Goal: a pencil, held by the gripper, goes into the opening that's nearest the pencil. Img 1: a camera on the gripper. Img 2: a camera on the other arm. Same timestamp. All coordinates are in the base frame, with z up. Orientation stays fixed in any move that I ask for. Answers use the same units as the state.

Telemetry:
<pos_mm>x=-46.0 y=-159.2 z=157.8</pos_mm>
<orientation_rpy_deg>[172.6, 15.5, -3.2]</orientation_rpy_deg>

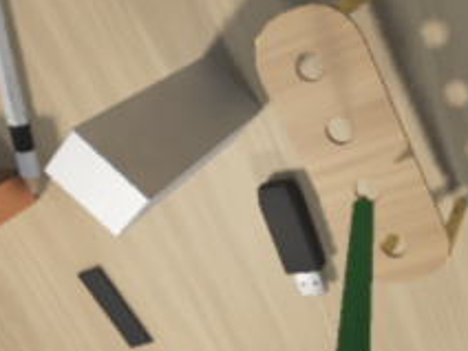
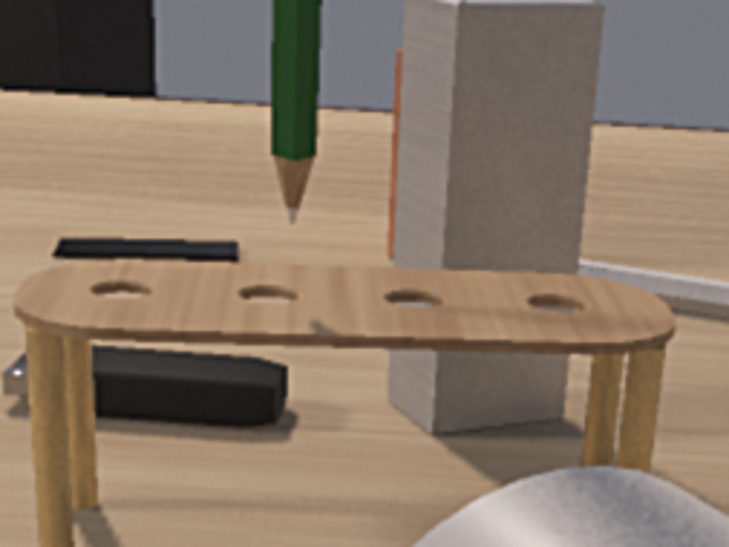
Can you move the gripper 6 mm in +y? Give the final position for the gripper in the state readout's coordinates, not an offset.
x=-46.0 y=-153.2 z=157.8
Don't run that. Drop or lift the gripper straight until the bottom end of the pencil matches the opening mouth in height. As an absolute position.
x=-46.0 y=-159.2 z=146.6
